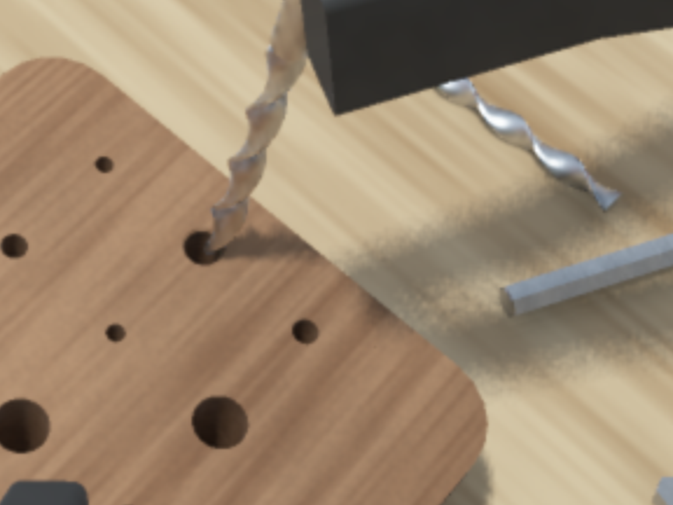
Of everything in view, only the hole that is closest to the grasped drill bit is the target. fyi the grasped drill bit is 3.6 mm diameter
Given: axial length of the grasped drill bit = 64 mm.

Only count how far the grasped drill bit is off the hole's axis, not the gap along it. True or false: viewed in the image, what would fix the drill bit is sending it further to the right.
False

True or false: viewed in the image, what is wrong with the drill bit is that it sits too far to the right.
True

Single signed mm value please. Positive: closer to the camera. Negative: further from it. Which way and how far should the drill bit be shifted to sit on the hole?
1
